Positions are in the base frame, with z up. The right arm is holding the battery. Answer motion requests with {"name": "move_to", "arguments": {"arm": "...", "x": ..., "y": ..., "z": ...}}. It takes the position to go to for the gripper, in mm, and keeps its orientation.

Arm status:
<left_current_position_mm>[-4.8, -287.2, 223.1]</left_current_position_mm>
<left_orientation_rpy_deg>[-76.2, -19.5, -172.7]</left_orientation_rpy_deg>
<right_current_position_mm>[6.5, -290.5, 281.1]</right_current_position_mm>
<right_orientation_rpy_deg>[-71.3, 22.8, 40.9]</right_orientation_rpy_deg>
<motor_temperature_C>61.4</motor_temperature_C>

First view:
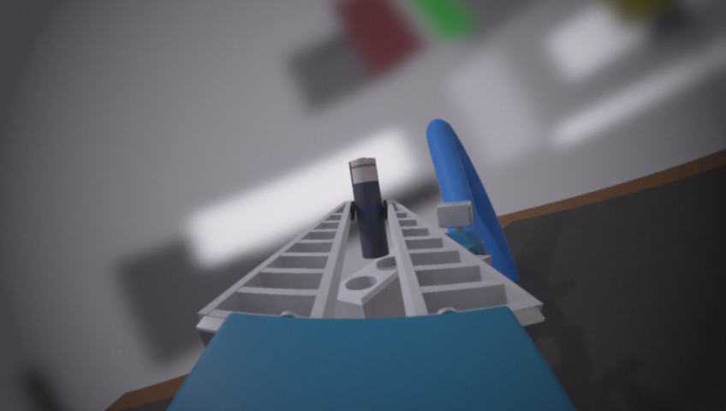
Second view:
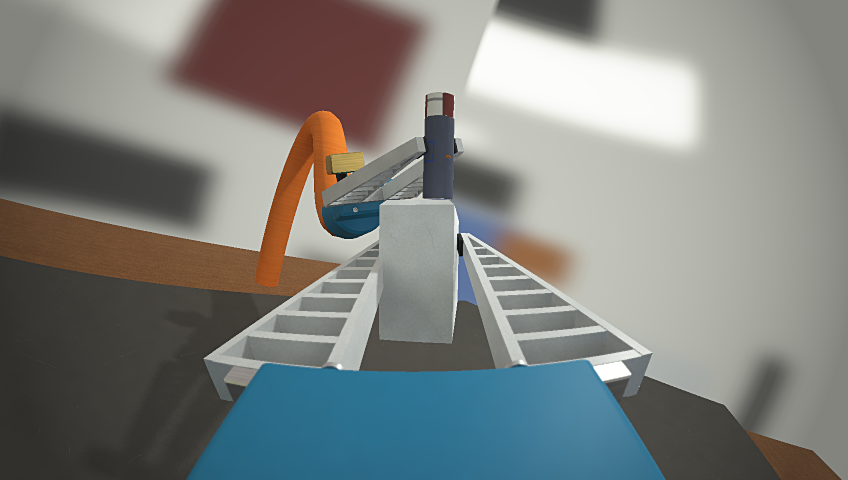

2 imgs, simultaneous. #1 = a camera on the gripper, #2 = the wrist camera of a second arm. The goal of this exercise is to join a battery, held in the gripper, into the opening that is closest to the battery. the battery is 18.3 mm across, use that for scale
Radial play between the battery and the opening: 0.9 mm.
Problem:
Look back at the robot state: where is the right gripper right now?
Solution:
[6.5, -290.5, 281.1]
